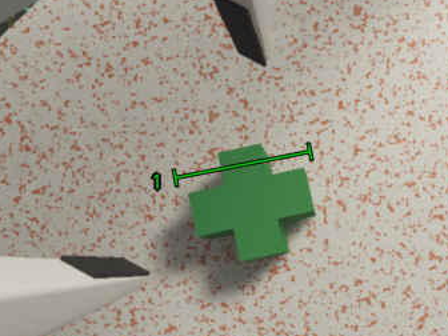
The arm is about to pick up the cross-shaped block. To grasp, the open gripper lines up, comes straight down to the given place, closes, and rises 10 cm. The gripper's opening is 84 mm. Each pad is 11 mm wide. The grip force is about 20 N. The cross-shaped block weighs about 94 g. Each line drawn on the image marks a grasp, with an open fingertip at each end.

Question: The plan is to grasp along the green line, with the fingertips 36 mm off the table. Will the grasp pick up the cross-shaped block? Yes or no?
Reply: No
